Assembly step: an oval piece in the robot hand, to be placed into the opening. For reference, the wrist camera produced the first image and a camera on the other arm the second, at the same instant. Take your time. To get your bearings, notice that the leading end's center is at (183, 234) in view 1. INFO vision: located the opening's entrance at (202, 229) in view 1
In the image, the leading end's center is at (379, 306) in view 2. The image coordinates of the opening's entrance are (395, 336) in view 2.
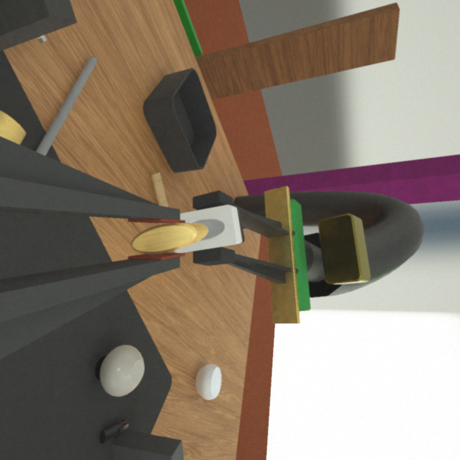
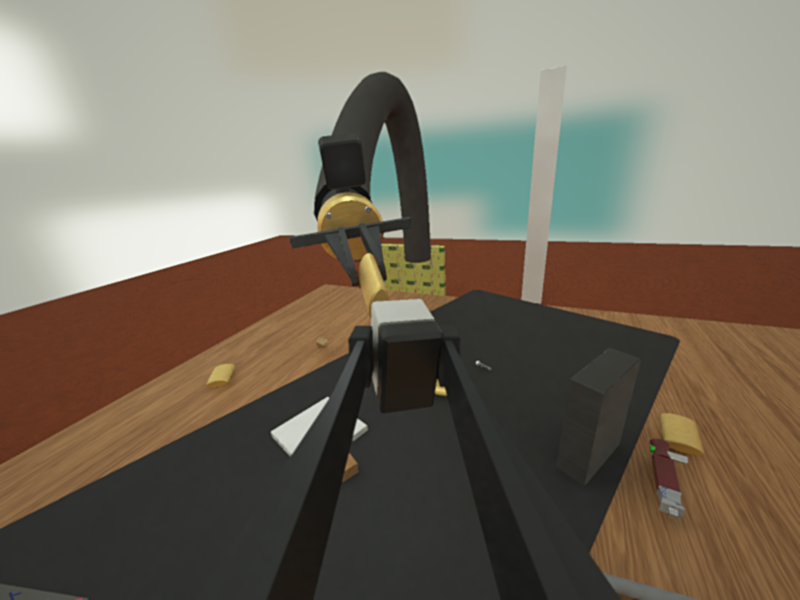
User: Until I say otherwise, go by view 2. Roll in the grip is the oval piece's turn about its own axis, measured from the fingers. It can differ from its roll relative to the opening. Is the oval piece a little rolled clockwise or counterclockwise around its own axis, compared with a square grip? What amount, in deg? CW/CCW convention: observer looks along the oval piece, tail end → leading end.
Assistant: Counterclockwise, 12°
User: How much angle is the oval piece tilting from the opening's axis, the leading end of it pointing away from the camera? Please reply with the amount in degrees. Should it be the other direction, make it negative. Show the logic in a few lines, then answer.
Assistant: Leading end at (379, 306)
30 mm back along its center line: (368, 275)
If it were straight, that would be at (370, 282)
The difference has a component of 8.1 px toward the camera
At about 1.55 px/mm, that's 8.1 / 1.55 = 5.2 mm
Its tail end leans asin(5.2 / 30) = 10° that way, so its leading end points away from the camera
Final answer: 10
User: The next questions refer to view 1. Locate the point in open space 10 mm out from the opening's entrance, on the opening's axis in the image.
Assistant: (196, 229)
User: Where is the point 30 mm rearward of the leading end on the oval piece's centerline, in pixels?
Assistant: (166, 238)
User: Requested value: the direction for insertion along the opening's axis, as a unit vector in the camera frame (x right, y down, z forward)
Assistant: [0.23, 0.00, 0.97]
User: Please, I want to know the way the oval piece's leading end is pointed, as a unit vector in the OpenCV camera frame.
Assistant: [0.05, -0.02, 1.00]
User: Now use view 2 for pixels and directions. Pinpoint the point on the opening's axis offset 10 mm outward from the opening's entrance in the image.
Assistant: (391, 324)
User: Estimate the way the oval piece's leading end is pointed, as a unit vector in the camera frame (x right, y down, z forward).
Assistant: [0.26, 0.60, -0.76]
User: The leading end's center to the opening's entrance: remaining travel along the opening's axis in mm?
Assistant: 28.3 mm
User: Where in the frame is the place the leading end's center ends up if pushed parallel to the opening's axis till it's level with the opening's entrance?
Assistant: (390, 337)
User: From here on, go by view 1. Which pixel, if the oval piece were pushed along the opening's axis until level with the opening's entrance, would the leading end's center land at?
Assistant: (202, 233)
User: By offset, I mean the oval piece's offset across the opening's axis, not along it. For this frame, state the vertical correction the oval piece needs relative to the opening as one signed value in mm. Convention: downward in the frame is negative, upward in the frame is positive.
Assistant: +2.4 mm
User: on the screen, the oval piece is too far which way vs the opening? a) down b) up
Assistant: a
